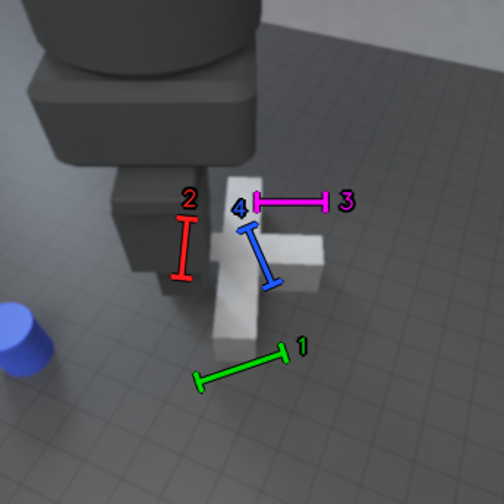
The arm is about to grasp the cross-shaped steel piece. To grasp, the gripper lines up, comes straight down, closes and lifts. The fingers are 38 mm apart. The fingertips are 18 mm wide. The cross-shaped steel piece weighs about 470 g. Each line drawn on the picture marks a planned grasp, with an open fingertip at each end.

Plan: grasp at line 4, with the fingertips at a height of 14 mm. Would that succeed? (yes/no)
no
